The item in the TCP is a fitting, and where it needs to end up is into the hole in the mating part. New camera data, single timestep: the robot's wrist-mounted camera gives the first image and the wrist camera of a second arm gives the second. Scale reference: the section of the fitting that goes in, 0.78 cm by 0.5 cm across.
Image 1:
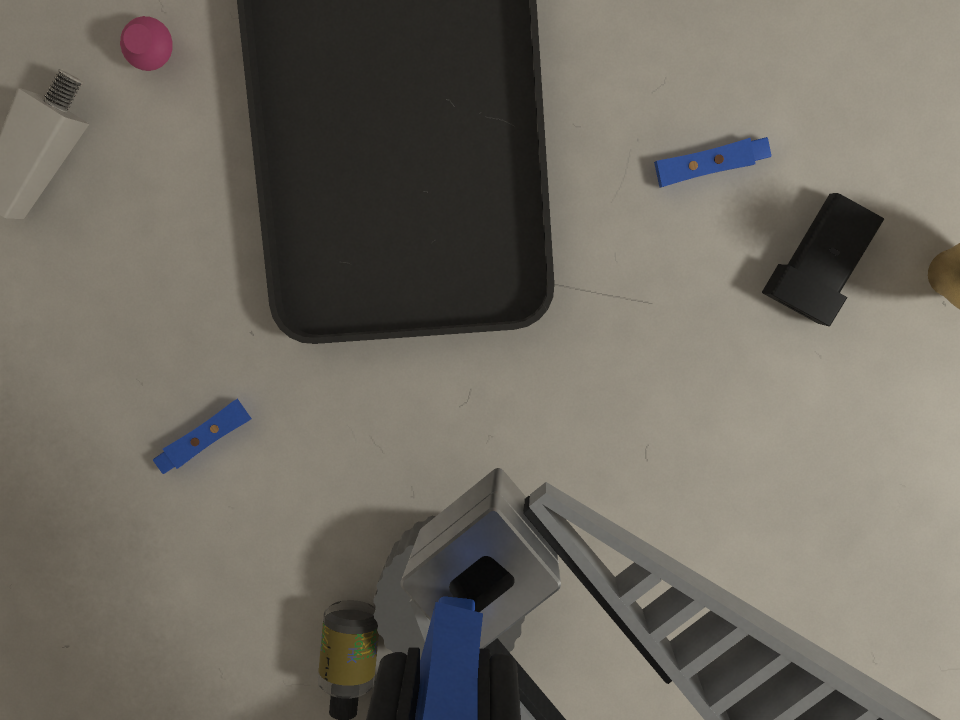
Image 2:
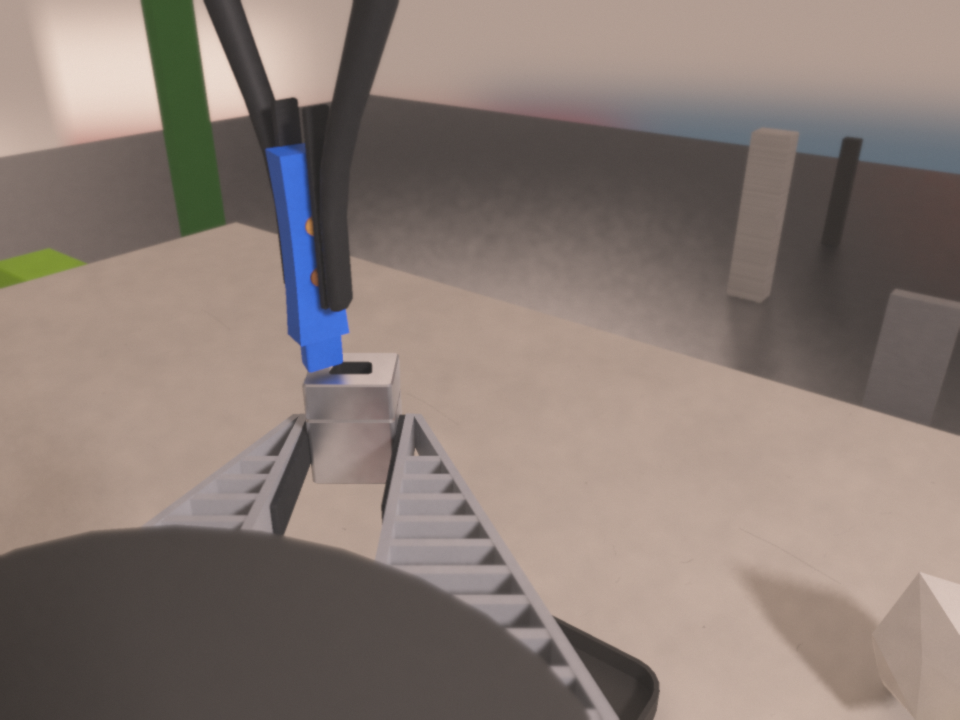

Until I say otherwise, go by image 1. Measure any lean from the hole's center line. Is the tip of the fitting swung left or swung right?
It's swung left.

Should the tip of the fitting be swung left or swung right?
It should be swung right.

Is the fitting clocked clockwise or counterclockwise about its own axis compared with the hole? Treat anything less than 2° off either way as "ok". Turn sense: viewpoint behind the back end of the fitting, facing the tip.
Counterclockwise

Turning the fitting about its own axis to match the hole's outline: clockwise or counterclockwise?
Clockwise

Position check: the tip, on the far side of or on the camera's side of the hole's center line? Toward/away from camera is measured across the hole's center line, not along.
Far side

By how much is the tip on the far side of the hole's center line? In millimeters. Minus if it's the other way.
5

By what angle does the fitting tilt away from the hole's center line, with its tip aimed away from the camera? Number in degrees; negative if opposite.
-2

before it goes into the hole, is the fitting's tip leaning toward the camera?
yes

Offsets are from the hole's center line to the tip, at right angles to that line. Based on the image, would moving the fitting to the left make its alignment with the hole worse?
Yes

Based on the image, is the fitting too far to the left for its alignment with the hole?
Yes

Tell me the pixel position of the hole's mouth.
(480, 585)

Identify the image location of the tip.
(451, 620)

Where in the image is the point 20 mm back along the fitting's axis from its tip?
(445, 696)

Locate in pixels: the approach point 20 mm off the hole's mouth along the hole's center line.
(471, 648)

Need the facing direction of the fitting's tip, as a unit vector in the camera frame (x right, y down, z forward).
[0.01, -0.16, 0.99]

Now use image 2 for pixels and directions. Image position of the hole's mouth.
(352, 367)

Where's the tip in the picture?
(321, 363)

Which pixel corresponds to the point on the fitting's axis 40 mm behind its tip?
(302, 167)

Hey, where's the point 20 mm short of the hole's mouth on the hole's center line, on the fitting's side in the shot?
(344, 275)

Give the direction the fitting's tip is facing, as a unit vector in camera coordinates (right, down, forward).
[-0.01, 0.87, 0.49]

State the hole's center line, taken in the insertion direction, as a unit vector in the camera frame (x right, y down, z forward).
[0.00, 0.90, 0.44]

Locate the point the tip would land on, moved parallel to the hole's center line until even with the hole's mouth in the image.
(322, 370)

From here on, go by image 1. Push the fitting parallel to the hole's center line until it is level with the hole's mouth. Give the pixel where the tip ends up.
(452, 616)

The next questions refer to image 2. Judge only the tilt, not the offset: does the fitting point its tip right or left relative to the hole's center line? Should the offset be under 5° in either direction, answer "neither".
neither
